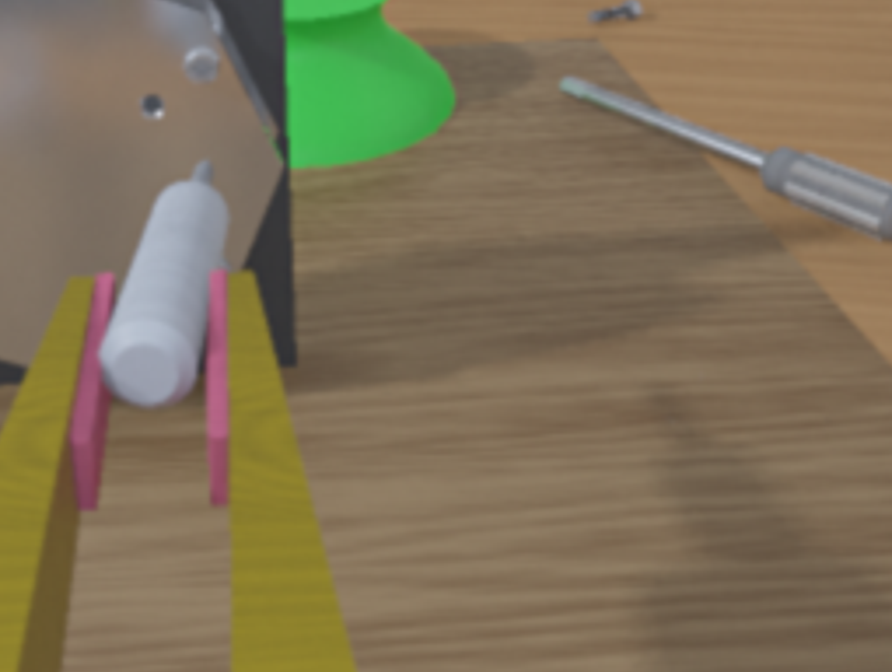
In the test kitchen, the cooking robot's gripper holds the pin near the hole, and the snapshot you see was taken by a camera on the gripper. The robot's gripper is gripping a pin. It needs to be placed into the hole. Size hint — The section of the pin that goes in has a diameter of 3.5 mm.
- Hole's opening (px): (151, 106)
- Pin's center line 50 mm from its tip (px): (167, 295)
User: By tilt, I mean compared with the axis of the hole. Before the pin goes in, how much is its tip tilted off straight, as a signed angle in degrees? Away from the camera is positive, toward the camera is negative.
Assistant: +6°
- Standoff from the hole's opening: 18 mm
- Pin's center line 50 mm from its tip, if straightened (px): (212, 330)
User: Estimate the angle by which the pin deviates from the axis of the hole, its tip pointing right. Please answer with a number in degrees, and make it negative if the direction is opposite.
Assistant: +7
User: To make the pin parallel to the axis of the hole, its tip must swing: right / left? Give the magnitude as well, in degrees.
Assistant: Left, 7 degrees
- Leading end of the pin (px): (207, 161)
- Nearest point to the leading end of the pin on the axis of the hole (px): (148, 148)
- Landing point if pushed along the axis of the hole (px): (206, 117)
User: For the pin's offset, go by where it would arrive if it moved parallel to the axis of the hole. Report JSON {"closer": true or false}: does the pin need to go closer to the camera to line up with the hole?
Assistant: {"closer": true}
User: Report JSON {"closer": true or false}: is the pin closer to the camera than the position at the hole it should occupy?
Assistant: {"closer": false}
